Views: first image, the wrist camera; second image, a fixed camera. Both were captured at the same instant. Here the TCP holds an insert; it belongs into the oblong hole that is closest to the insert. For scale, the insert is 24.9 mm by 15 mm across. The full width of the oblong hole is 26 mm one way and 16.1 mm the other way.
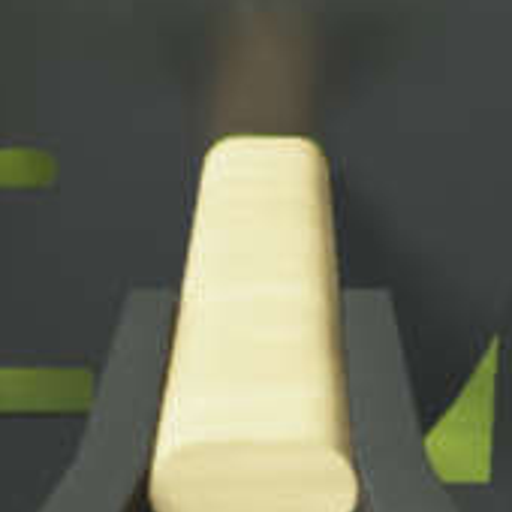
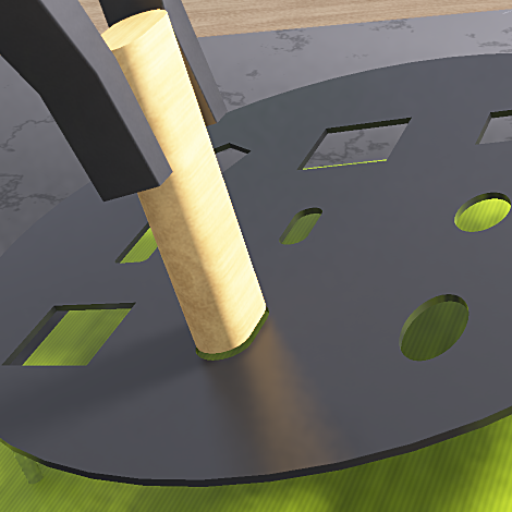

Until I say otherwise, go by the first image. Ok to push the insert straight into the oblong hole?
Yes. It's lined up and straight, so guide it straight in.
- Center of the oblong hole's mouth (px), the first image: [266, 168]
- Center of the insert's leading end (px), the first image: [266, 172]
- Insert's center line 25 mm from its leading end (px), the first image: [263, 240]
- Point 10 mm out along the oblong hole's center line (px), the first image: [265, 193]
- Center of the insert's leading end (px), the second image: [231, 324]
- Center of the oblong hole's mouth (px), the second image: [232, 330]
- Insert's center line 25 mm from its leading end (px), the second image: [201, 242]
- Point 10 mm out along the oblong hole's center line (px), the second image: [221, 298]
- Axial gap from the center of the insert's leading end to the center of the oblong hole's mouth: 1.7 mm
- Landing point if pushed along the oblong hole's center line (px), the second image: [232, 330]
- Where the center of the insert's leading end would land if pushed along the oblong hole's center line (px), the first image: [266, 168]
